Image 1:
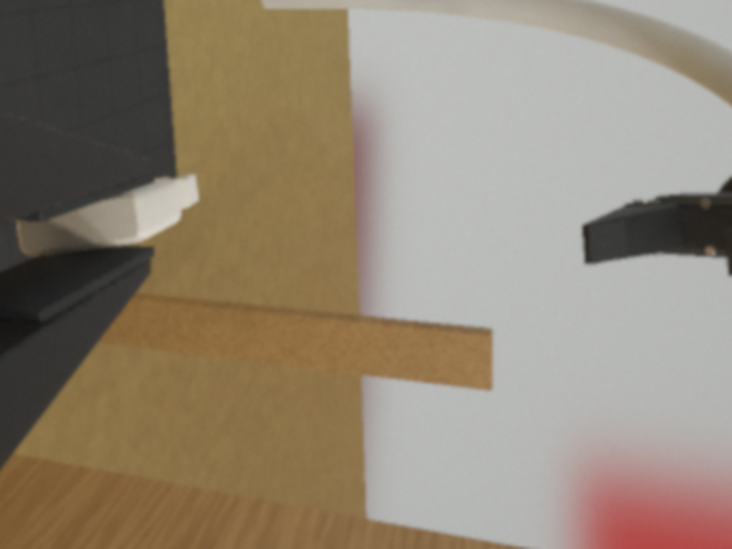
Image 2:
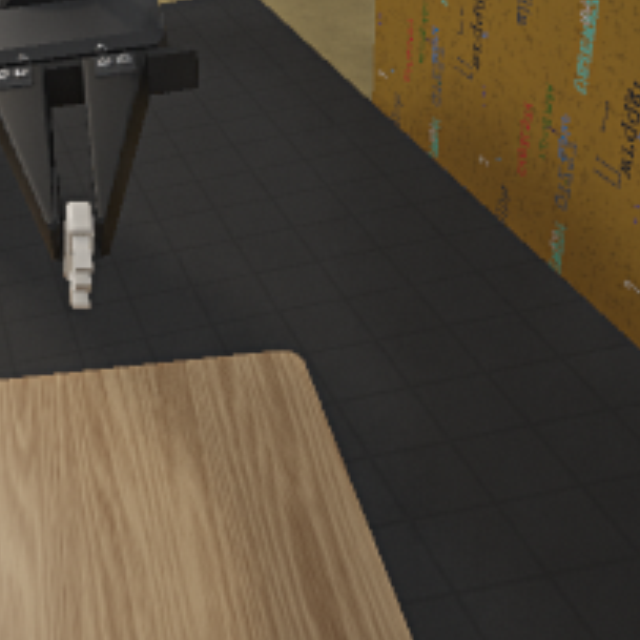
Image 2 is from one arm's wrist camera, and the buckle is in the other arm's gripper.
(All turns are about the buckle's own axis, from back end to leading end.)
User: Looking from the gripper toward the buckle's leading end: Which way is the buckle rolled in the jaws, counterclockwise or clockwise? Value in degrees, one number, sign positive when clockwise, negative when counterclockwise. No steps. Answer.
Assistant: -10
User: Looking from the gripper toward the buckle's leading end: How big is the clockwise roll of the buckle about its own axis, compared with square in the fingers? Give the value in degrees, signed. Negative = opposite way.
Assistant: -10
